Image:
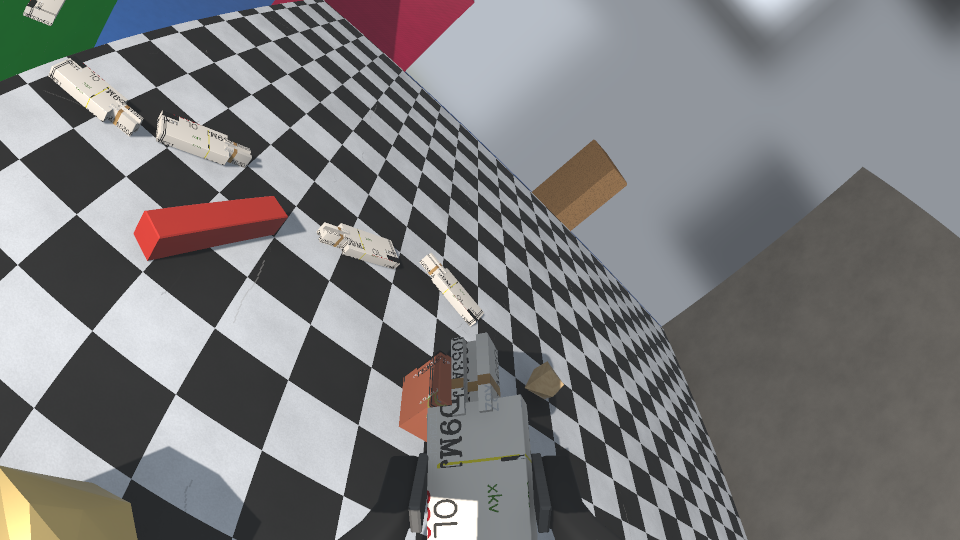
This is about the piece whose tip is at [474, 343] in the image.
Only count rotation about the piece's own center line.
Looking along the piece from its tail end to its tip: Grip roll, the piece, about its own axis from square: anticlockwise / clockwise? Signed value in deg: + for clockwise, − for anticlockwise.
-17

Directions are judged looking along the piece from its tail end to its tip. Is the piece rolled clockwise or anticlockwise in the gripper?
Anticlockwise

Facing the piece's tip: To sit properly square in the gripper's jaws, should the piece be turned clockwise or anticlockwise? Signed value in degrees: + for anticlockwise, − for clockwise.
17

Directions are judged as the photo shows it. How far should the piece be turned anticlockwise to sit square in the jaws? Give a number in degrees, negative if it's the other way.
-17
